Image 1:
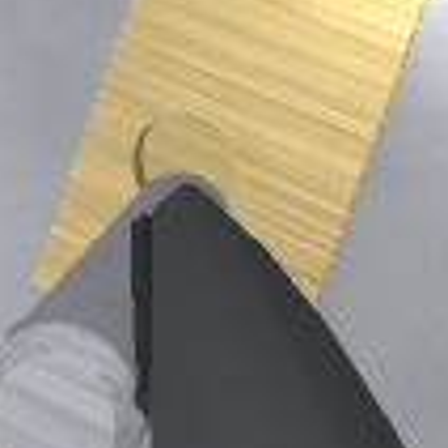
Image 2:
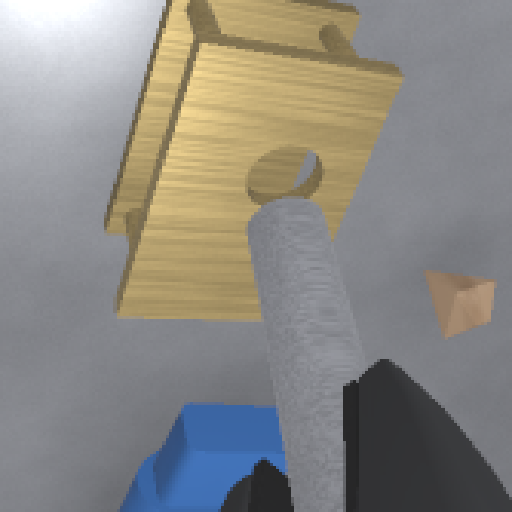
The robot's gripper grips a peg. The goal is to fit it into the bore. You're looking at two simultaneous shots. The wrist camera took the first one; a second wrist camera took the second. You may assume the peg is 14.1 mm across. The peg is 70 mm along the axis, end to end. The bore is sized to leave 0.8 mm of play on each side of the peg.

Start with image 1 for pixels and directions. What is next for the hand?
Tilt the peg's tail end 6° left and 3° down in the image, pivoting on its tip. Shift the peg 4.0 mm left and 3.8 mm up in the image. Then push it straight in.
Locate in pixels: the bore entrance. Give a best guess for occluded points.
(182, 166)
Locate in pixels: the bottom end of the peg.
(182, 223)
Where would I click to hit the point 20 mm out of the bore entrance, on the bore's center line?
(146, 200)
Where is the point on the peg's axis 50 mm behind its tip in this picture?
(104, 342)
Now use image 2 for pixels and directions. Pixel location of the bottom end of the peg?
(284, 219)
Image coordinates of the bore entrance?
(285, 178)
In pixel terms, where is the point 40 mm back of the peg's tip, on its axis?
(329, 416)
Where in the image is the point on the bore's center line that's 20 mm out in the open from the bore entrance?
(313, 246)
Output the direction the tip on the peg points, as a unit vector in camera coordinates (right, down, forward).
[-0.20, -0.57, 0.80]
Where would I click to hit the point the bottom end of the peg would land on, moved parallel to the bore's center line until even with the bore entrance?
(264, 167)
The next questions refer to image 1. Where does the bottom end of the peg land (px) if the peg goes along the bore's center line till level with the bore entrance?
(208, 194)
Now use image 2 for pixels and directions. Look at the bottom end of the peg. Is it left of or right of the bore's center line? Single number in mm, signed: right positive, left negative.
-2.9
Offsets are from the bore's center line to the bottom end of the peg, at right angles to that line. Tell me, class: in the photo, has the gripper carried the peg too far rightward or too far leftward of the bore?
It has carried it too far leftward.
